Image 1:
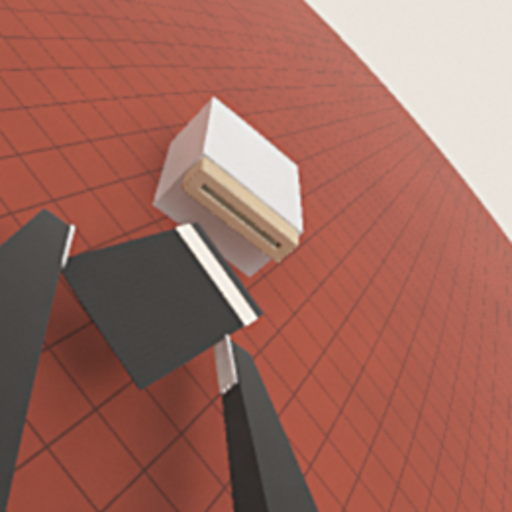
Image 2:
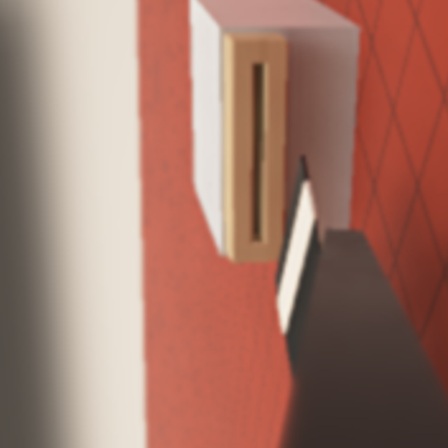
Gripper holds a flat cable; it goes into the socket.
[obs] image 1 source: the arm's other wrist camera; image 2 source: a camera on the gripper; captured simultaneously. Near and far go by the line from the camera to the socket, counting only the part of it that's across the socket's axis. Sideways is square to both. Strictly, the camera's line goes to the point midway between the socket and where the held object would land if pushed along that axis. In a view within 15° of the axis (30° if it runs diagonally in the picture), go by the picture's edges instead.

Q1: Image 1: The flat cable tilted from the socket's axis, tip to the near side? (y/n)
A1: no
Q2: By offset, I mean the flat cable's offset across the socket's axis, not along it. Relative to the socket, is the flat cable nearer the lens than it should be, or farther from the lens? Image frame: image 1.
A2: Nearer
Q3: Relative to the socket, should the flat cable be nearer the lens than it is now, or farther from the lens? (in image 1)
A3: Farther
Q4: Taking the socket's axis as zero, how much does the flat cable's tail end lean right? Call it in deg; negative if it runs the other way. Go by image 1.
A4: -25
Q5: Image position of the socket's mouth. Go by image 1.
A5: x=241, y=217
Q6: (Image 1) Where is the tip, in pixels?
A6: x=230, y=267
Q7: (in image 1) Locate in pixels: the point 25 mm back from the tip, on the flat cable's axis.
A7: x=175, y=291
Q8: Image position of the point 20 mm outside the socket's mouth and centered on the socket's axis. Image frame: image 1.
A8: x=238, y=262
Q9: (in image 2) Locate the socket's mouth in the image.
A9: x=258, y=157
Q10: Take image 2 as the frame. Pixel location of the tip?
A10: x=288, y=222
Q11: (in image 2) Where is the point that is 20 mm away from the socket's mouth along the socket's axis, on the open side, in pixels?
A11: x=282, y=195
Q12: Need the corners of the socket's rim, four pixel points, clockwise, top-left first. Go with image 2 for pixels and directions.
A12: x=253, y=64, x=265, y=64, x=263, y=242, x=252, y=242
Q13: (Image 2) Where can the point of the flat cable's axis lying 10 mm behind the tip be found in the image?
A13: x=298, y=282
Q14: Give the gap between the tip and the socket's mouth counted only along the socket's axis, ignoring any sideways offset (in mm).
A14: 24
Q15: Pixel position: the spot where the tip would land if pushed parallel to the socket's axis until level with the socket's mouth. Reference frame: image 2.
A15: x=258, y=171
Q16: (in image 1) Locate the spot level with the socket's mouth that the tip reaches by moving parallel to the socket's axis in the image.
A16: x=234, y=212
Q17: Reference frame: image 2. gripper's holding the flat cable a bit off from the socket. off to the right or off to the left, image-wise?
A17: to the left
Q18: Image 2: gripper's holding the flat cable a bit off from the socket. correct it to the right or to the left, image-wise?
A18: to the right
